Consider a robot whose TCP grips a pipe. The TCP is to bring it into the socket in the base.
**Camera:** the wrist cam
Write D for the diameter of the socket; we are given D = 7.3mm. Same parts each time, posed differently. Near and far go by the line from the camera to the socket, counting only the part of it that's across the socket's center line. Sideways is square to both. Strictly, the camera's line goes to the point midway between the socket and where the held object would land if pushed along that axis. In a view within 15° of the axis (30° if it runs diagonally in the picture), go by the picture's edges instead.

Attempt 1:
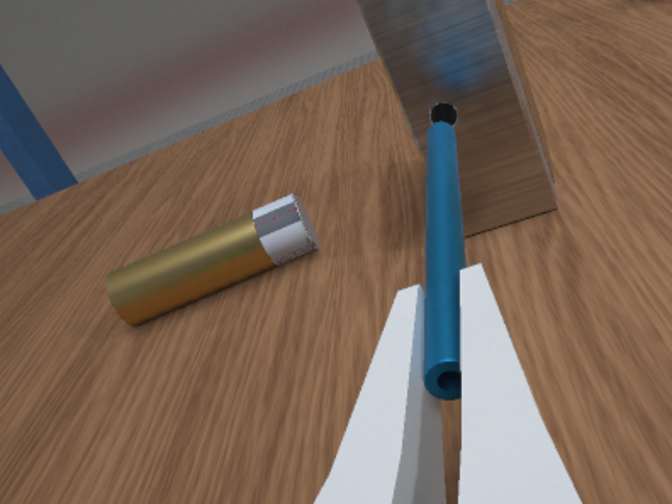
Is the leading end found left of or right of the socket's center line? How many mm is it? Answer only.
0.2 mm right
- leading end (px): (441, 135)
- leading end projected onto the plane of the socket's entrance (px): (445, 109)

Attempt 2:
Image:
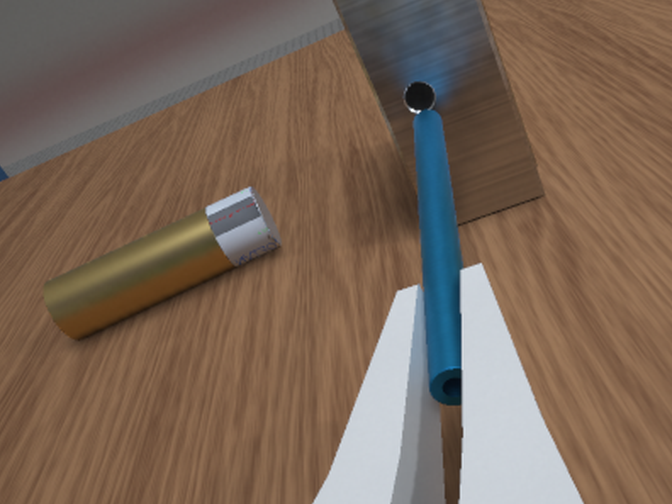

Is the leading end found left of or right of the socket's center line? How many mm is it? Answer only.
2.0 mm right
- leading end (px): (427, 123)
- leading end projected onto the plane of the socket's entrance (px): (427, 116)

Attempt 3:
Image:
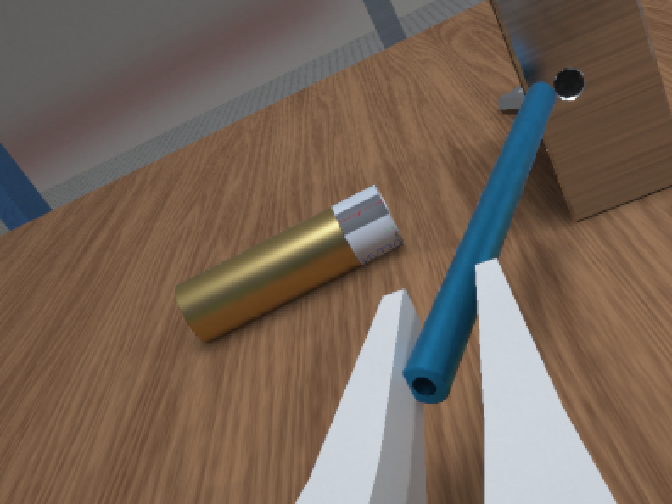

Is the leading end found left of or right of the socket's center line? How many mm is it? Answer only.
7.1 mm left
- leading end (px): (541, 96)
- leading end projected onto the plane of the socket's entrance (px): (536, 85)

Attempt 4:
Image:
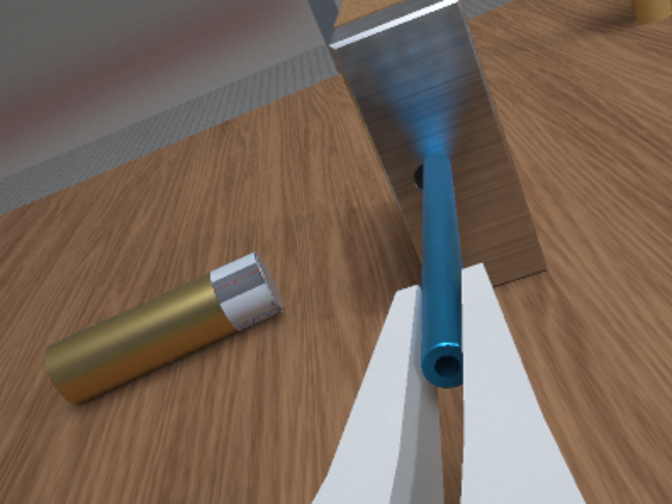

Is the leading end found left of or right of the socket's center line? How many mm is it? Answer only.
2.4 mm right
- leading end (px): (437, 166)
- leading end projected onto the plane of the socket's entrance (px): (437, 166)

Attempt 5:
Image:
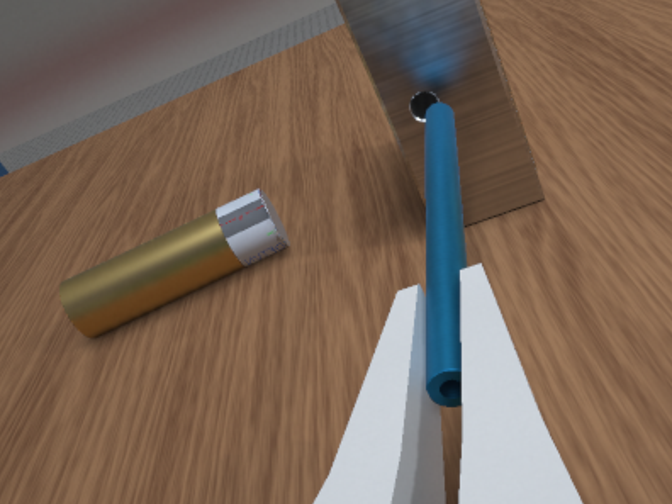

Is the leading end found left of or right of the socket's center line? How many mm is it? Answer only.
3.5 mm right
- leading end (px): (439, 116)
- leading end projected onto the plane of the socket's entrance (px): (438, 101)

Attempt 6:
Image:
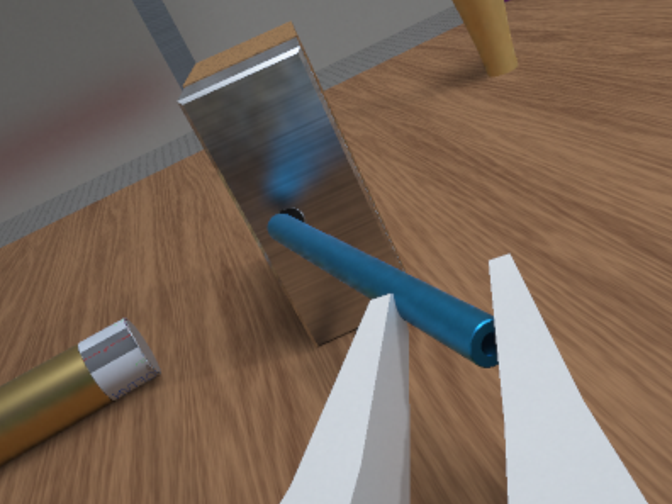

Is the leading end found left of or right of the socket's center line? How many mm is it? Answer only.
2.4 mm left
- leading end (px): (281, 227)
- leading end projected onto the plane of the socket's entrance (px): (280, 214)

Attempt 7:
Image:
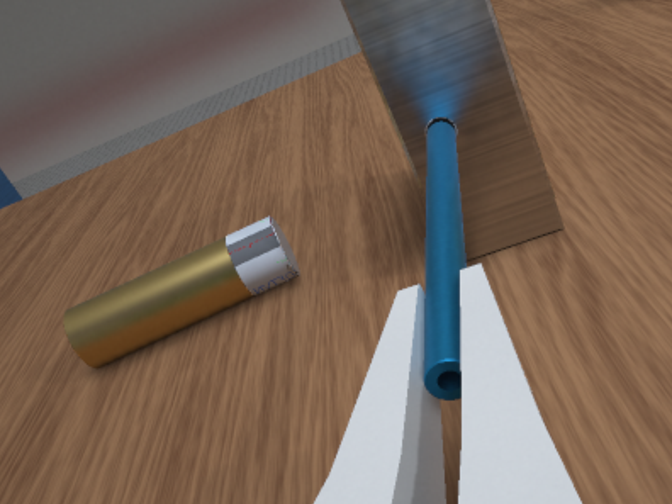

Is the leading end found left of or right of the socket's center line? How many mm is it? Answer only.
0.0 mm
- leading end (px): (441, 135)
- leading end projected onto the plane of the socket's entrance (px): (441, 132)

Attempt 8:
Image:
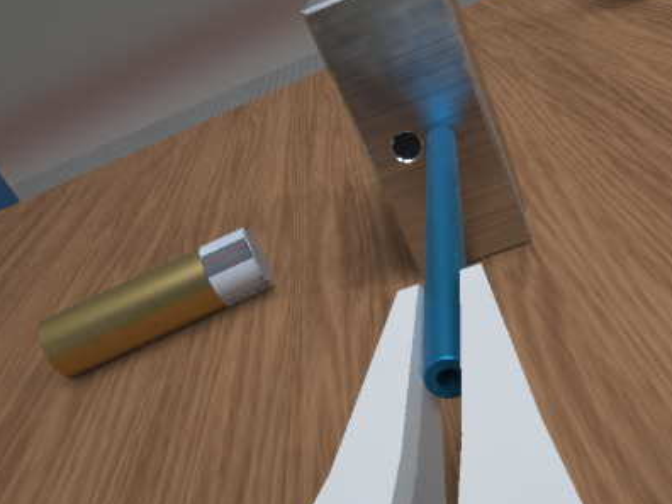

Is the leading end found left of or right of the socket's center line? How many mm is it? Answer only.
8.5 mm right
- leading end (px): (441, 140)
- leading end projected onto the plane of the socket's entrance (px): (441, 138)
